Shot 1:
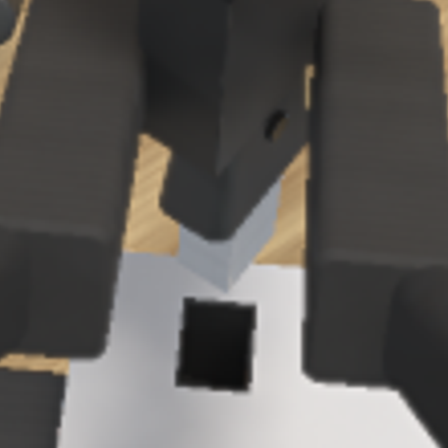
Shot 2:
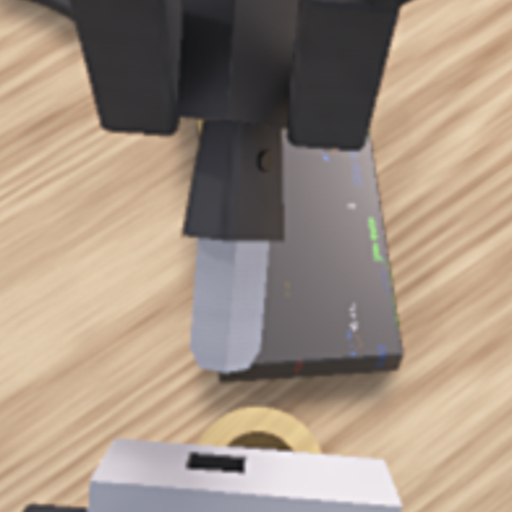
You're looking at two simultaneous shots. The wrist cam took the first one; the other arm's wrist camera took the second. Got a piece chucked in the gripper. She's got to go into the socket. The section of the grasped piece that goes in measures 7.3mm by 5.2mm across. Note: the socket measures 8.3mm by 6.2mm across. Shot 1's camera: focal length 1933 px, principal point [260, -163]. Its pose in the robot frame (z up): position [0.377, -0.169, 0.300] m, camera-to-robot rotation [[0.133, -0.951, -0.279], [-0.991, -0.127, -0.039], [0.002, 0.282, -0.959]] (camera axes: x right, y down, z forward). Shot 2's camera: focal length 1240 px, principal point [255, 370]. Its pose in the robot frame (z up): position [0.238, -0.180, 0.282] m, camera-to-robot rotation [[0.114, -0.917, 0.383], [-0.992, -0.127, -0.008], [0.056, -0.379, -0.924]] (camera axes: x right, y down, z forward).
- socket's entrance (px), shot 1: [216, 344]
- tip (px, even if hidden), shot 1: [224, 260]
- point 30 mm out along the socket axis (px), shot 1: [235, 166]
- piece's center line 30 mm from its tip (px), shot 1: [246, 63]
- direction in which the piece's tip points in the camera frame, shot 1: [-0.07, 0.67, 0.74]
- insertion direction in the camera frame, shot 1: [-0.07, 0.67, 0.74]
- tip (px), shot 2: [223, 368]
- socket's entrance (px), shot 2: [216, 462]
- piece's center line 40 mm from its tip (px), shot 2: [251, 19]
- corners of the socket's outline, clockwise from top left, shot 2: [192, 452], [243, 456], [242, 473], [187, 468]
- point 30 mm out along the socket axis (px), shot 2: [236, 205]
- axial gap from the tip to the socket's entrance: 10.9 mm
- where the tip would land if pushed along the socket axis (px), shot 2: [216, 457]
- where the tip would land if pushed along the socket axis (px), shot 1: [218, 320]

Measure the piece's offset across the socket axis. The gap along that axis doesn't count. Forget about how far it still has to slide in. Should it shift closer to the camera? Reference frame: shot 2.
Yes

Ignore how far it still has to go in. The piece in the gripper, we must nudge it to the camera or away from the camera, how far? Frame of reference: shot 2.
To the camera, 2.4 mm.

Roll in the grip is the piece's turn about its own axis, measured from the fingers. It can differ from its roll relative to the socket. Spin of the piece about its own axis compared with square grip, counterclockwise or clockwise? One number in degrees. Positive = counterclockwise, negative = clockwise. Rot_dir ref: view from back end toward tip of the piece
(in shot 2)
-30

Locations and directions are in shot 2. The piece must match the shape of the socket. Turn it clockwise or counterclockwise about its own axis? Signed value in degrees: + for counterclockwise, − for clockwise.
30

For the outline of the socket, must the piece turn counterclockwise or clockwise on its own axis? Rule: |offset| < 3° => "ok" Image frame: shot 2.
counterclockwise

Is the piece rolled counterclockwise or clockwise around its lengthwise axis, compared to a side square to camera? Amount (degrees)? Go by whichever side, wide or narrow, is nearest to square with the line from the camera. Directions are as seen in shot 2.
clockwise, 32°

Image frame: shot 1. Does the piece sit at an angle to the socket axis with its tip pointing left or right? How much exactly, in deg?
0°
